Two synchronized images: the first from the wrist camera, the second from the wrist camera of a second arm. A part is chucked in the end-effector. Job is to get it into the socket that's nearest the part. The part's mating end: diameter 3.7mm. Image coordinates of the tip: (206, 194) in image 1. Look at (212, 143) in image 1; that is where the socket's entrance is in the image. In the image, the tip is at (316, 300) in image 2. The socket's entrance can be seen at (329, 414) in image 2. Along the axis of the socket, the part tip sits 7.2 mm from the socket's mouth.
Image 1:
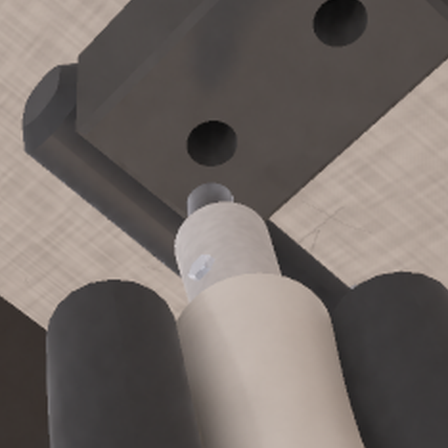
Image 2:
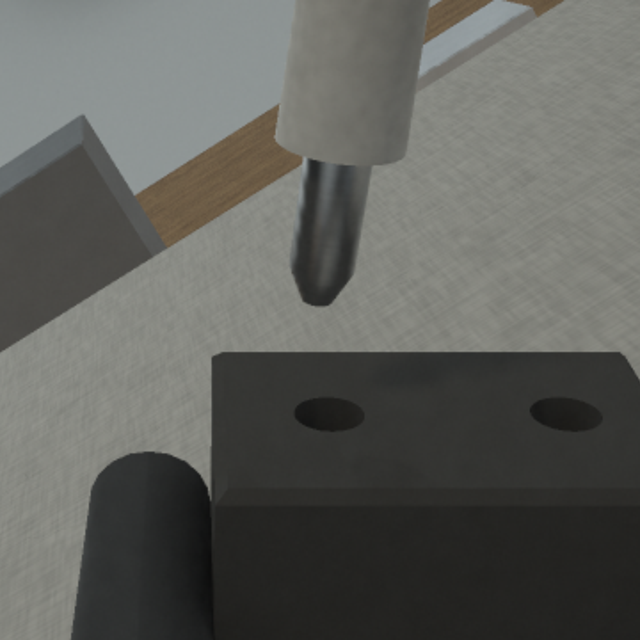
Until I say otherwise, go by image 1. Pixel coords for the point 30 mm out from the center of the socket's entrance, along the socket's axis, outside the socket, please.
(243, 355)

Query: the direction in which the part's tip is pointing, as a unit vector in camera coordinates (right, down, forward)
[0.00, -0.53, 0.85]

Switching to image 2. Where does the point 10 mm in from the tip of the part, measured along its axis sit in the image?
(344, 120)

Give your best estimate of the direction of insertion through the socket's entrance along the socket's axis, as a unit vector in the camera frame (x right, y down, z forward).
[0.00, 0.83, 0.56]

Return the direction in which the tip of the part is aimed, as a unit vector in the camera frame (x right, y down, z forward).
[-0.09, 0.83, 0.56]

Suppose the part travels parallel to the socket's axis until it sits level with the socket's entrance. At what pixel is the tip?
(310, 412)

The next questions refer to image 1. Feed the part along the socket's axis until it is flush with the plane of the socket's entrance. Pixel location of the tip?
(201, 151)

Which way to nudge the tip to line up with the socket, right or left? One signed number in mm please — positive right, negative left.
0.9

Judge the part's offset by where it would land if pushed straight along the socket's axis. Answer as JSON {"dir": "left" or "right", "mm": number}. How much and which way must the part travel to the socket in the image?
{"dir": "right", "mm": 0.9}
